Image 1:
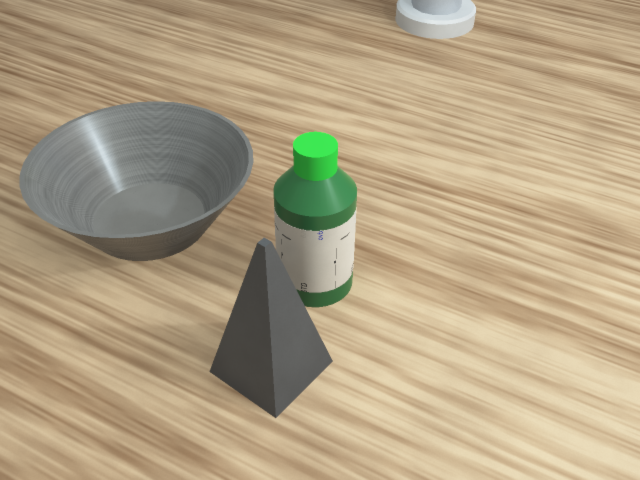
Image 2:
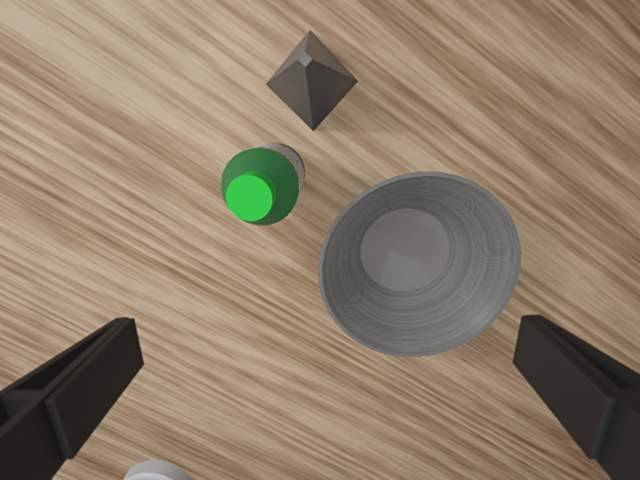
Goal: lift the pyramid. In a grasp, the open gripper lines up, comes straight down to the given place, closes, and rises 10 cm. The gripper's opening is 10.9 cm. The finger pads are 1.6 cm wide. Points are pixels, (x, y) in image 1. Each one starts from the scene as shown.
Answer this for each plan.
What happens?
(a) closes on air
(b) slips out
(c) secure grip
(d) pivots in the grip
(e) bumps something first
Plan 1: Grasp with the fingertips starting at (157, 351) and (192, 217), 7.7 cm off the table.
a
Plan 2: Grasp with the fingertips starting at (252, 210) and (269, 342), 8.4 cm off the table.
c
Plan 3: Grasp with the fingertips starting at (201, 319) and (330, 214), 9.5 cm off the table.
c
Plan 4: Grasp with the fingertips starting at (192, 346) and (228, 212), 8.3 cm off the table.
a
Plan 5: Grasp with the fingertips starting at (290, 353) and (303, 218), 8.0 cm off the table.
e
